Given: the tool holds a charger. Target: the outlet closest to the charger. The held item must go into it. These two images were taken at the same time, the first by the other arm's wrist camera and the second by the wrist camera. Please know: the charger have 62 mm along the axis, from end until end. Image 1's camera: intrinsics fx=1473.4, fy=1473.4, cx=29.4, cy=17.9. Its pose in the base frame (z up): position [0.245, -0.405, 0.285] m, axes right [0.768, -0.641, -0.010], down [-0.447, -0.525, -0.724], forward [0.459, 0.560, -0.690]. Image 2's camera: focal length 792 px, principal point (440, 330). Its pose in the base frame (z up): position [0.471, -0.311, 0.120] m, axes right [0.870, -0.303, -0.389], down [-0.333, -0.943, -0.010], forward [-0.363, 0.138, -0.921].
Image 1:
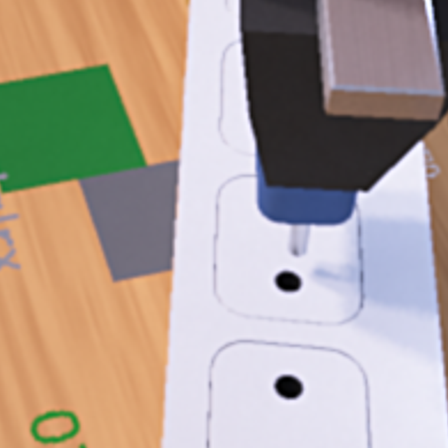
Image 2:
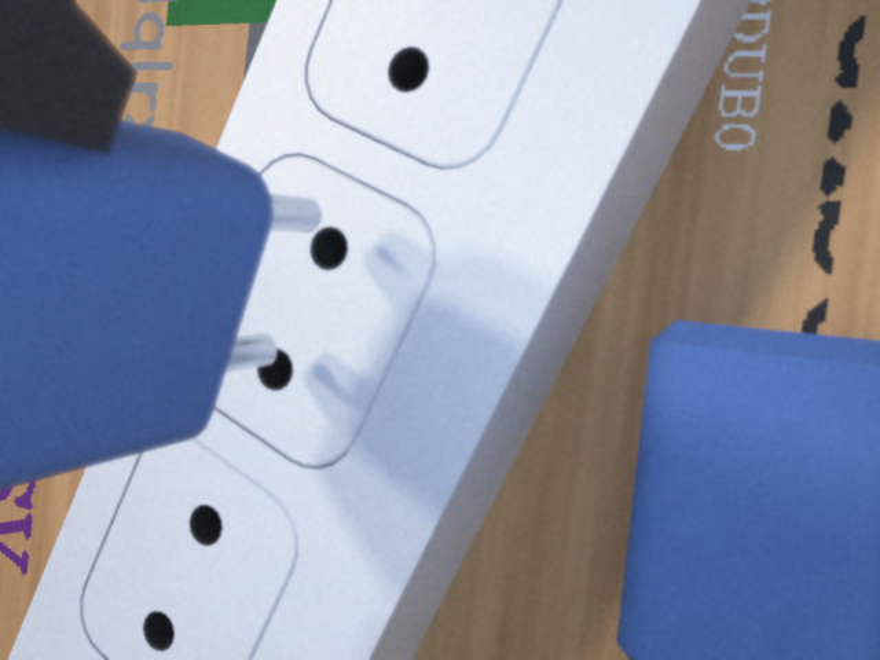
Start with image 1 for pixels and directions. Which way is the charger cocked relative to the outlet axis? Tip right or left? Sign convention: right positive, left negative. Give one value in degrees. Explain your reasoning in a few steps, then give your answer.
Tip at (295, 211)
10 mm back along its center line: (299, 186)
If it were straight, that would be at (301, 182)
The difference has a component of 0.7 px left
At about 4.79 px/mm, that's 0.7 / 4.79 = 0.1 mm
Its back end leans asin(0.1 / 10) = 1° that way, so its tip points right
Final answer: 1
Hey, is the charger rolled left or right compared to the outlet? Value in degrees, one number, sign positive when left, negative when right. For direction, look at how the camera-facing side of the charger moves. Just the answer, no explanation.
-2
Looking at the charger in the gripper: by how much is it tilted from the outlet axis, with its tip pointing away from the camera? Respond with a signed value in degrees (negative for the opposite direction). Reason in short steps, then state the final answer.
Tip at (295, 211)
10 mm back along its center line: (299, 186)
If it were straight, that would be at (301, 182)
The difference has a component of 4.1 px toward the camera
At about 3.56 px/mm, that's 4.1 / 3.56 = 1.2 mm
Its back end leans asin(1.2 / 10) = 7° that way, so its tip points away from the camera
Final answer: 7
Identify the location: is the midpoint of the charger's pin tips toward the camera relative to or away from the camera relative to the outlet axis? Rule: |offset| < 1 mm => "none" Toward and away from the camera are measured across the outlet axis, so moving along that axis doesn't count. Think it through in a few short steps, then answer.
Image 1: tip at (295, 211), outlet at (288, 246)
Image 2: tip at (287, 283), outlet at (301, 309)
Let g be the gap along the axis, d the offset away from image 1's camera, and s the offset to the right in image 1
s ≈ 0.3 mm
In image 1 it looks 7.7 mm out along the axis: 0.62 g + 0.78 d = 7.7
In image 2 it looks 2.0 mm out along the axis: 0.54 g - 0.45 d - 0.71 s = 2.0
Solving: g = 7.4 mm, d = 4.0 mm
Final answer: away
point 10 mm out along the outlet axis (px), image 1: (293, 217)
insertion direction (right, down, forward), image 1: [0.01, 0.72, 0.69]
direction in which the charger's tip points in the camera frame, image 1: [0.05, 0.65, 0.76]
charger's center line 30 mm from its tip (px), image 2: (92, 290)
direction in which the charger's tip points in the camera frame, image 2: [0.46, -0.07, 0.89]
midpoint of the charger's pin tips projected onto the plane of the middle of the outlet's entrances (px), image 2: (317, 287)
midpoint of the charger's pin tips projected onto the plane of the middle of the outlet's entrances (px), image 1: (291, 232)
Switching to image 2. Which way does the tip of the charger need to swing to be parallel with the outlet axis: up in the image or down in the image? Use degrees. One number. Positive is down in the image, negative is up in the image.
5
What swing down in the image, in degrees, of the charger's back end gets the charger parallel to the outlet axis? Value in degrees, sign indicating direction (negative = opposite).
-5
